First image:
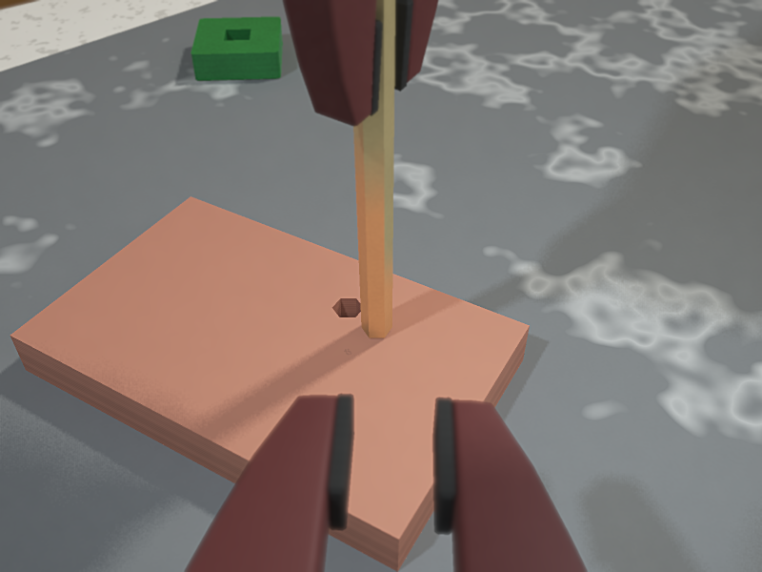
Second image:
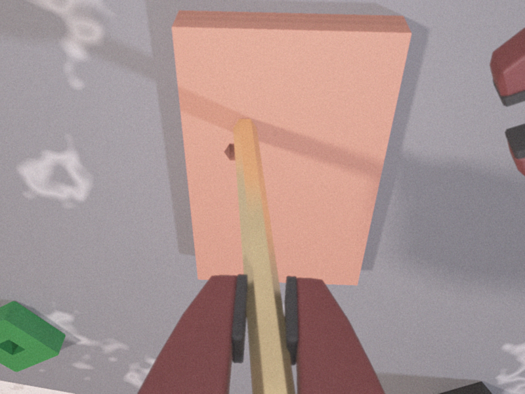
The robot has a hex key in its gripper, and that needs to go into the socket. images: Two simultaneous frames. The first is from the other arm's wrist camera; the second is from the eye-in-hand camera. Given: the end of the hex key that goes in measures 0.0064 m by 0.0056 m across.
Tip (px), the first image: (376, 328)
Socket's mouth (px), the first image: (348, 307)
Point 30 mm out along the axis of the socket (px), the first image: (344, 192)
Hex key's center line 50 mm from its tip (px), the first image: (373, 136)
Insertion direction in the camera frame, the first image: [-0.01, 0.74, 0.67]
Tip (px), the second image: (244, 127)
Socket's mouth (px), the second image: (235, 152)
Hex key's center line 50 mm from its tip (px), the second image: (258, 255)
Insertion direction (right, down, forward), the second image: [0.04, -0.66, 0.75]
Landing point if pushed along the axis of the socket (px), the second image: (244, 126)
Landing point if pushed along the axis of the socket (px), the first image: (376, 329)

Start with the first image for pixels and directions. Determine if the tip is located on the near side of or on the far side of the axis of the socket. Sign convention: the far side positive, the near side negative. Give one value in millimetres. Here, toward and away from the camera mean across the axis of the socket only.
-6.8

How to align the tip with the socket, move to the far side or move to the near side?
Far side

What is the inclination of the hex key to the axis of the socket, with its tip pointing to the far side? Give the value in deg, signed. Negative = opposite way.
7

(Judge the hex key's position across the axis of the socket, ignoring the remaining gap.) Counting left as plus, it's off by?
-6.0 mm

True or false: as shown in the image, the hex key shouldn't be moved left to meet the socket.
False

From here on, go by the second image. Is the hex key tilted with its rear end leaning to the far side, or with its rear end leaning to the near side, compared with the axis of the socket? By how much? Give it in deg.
Near side, 4°

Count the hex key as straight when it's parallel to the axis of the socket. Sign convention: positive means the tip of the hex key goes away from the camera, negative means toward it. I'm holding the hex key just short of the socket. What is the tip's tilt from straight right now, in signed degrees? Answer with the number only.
4
